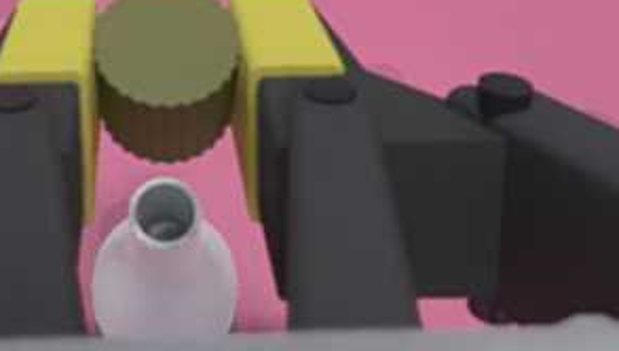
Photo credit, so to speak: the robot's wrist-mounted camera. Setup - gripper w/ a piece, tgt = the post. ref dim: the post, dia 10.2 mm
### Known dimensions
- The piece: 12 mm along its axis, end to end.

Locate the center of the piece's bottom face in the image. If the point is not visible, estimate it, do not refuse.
x=165, y=99
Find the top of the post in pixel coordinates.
x=165, y=211
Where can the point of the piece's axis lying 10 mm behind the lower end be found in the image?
x=166, y=51
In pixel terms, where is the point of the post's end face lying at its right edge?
x=201, y=212
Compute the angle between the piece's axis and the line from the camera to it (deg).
30
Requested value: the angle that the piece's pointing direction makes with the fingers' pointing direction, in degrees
57
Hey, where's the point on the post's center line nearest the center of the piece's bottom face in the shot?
x=165, y=99
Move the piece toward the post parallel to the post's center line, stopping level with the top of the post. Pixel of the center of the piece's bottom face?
x=165, y=212
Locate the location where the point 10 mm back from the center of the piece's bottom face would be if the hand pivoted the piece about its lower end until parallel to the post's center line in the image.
x=165, y=51
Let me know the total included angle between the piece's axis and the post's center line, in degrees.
0
